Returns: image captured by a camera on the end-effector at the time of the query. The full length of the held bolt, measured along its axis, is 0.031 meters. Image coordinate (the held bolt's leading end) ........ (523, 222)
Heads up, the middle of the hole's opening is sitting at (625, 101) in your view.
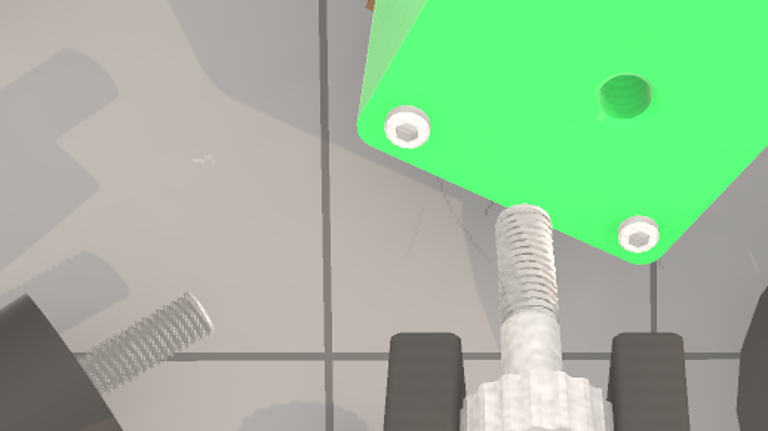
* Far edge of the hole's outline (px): (625, 123)
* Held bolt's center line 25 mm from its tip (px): (535, 419)
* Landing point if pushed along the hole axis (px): (525, 75)
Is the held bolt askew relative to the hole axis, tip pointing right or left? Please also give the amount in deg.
Left, 3 degrees
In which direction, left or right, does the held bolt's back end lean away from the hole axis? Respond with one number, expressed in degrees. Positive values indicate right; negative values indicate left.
+3
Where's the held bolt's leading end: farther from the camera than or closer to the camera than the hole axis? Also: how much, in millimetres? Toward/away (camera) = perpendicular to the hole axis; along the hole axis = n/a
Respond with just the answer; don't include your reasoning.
Closer, 4.3 mm
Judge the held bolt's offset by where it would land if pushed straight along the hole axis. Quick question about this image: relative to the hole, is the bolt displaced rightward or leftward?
It's displaced leftward.
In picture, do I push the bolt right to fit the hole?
Yes
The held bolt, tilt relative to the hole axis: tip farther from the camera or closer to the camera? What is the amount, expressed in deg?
Closer, 3 degrees
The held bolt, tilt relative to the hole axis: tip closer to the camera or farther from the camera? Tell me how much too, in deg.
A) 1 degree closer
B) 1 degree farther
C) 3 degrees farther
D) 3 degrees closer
D
